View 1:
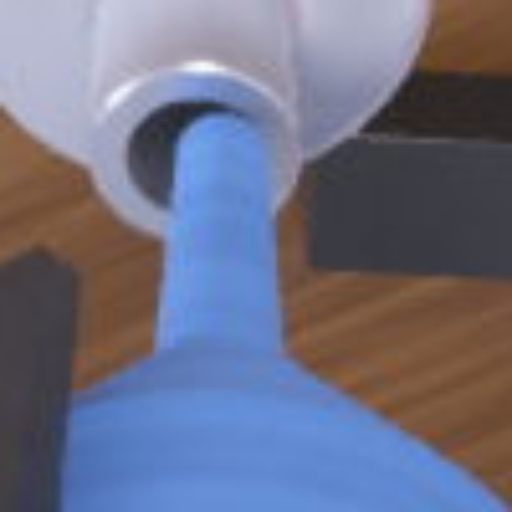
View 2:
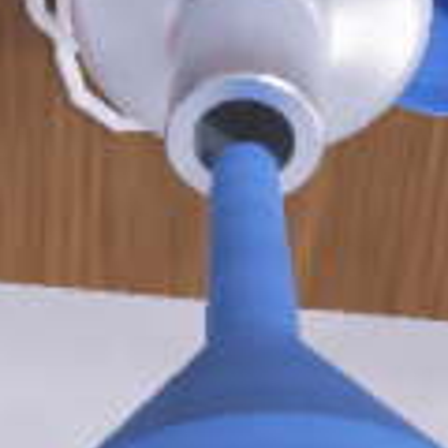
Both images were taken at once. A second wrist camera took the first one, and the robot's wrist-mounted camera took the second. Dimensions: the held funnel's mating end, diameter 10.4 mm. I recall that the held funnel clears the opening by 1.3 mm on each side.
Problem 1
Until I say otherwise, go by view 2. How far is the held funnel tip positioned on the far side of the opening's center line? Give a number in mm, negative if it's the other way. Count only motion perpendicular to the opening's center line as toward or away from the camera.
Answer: 3.0

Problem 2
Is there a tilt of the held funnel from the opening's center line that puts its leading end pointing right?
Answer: no

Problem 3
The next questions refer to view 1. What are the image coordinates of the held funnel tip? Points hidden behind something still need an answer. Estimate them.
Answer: [222, 154]

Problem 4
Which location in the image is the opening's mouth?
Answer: [195, 157]

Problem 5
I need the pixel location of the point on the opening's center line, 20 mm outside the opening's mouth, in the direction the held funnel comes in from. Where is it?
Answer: [198, 311]

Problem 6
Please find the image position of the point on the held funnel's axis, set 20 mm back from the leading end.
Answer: [220, 298]

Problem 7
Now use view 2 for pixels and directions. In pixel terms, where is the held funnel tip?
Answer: [244, 170]

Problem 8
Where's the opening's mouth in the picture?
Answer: [243, 141]

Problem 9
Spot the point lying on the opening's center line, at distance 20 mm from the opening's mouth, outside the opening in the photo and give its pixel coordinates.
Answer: [238, 256]

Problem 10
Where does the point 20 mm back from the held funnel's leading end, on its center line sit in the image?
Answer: [250, 288]

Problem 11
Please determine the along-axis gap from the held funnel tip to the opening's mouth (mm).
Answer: 1.7

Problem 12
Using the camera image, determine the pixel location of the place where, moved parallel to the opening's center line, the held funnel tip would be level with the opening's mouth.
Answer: [244, 161]

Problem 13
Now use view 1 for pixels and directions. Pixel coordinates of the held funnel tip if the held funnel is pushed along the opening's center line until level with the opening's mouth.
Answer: [222, 142]

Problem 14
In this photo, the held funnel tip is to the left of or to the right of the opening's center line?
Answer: right

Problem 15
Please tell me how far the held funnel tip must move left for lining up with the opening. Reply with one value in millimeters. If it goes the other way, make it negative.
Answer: 2.6

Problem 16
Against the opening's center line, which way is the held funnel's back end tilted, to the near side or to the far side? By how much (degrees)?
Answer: 3° to the near side

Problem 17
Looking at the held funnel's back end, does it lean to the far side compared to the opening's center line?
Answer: no

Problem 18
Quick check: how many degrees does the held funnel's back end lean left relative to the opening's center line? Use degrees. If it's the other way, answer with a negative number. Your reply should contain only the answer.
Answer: 2

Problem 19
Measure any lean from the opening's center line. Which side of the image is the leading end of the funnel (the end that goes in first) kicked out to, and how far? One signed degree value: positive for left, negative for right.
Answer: -2°
